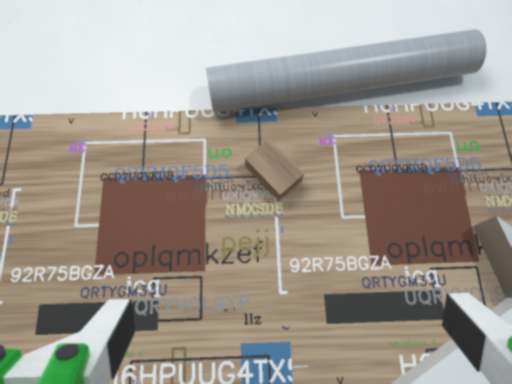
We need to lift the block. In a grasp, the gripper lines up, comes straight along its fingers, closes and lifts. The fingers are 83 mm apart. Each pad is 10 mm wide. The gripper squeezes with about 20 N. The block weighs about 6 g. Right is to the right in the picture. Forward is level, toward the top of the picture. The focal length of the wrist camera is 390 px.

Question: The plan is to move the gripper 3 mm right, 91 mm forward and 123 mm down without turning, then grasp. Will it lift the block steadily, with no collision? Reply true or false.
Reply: true

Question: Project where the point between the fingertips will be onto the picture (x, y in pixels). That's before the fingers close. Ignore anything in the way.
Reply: (272, 169)
